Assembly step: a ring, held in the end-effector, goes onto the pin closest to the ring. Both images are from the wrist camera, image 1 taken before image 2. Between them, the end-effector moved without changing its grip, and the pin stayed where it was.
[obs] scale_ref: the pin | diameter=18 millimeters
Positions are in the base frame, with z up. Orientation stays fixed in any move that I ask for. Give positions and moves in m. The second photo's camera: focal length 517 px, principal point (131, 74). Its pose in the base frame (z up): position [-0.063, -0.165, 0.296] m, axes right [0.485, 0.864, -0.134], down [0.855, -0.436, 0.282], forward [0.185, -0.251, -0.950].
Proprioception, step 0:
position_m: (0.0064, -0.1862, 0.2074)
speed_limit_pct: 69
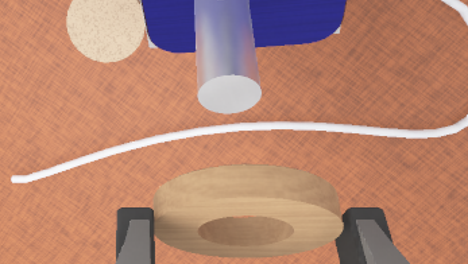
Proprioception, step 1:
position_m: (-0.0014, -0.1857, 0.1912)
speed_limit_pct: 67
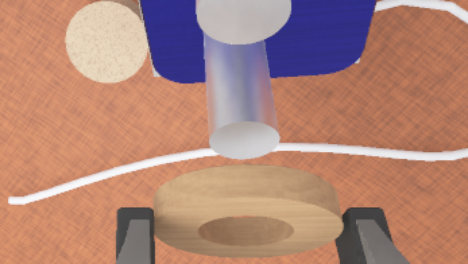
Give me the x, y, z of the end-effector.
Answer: (-0.0014, -0.1857, 0.1912)
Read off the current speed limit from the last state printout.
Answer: 67%
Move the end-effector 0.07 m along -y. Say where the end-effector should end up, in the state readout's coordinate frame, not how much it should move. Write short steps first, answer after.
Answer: Now at (-0.0014, -0.1857, 0.1912)
Move by (0.0000, -0.0700, 0.0000)
x: -0.0014 + 0.0000 = -0.0014
y: -0.1857 - 0.0700 = -0.2557
z: 0.1912 + 0.0000 = 0.1912
Answer: (-0.0014, -0.2557, 0.1912)
